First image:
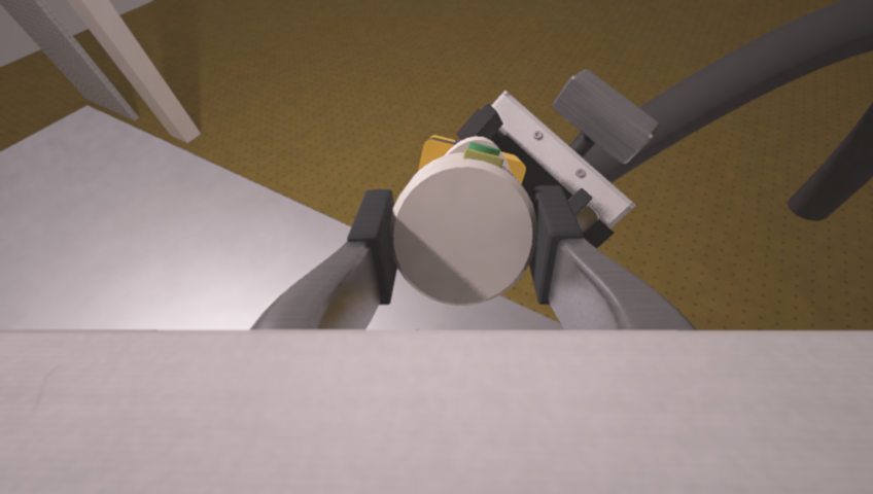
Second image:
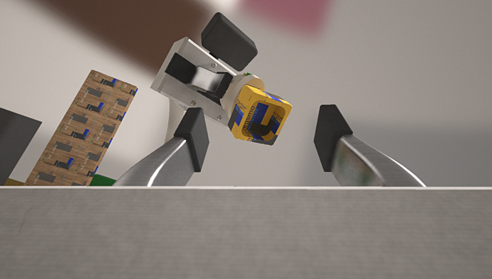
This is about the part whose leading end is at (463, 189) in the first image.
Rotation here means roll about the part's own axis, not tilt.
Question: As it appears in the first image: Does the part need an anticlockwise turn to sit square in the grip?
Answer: Yes

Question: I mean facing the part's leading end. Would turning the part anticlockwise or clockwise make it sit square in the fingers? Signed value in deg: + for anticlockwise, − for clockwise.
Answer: -15
